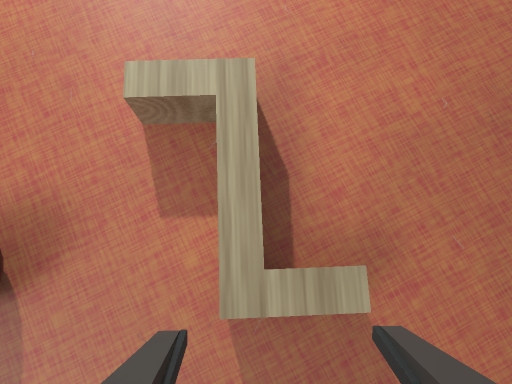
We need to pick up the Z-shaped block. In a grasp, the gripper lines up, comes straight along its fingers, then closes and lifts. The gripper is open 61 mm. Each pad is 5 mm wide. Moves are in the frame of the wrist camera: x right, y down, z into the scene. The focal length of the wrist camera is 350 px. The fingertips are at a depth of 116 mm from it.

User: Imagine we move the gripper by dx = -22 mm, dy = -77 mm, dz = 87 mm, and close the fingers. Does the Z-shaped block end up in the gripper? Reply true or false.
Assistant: true

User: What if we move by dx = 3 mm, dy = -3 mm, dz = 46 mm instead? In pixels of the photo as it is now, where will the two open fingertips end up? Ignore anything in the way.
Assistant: [214, 289] and [346, 286]

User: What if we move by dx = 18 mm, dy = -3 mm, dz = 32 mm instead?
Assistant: [245, 296] and [388, 293]

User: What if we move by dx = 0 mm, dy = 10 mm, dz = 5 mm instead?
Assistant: [189, 358] and [366, 354]

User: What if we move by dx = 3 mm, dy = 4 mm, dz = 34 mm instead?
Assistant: [209, 313] and [351, 310]

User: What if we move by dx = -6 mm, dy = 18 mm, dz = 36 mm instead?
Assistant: [189, 344] and [330, 341]
